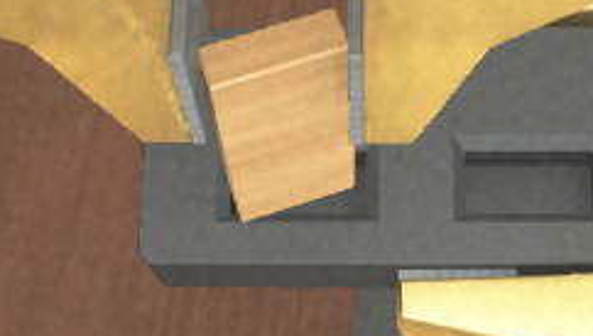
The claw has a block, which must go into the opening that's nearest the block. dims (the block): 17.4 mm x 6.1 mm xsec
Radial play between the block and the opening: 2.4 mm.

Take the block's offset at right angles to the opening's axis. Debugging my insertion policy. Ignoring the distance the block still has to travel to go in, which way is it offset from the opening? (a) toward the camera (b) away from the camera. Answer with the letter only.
a

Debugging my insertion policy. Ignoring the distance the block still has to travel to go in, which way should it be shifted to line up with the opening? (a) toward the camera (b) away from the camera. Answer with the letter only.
b

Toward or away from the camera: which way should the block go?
Away from the camera

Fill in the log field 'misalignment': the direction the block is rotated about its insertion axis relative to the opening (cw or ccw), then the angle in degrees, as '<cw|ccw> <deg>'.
ccw 20

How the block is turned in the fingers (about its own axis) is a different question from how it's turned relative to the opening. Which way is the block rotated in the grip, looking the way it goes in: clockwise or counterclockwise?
counterclockwise

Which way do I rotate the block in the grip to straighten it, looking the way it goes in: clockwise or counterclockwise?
clockwise

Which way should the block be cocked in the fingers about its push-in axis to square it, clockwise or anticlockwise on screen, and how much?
clockwise, 20°

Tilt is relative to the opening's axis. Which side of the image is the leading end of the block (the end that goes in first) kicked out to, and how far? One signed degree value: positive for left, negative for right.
3°

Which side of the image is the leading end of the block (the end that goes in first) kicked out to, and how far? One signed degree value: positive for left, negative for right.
3°

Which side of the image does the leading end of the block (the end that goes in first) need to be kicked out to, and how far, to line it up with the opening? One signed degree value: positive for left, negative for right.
-3°

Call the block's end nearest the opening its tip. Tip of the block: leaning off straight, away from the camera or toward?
Toward

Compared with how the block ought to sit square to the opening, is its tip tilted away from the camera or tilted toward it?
Toward it
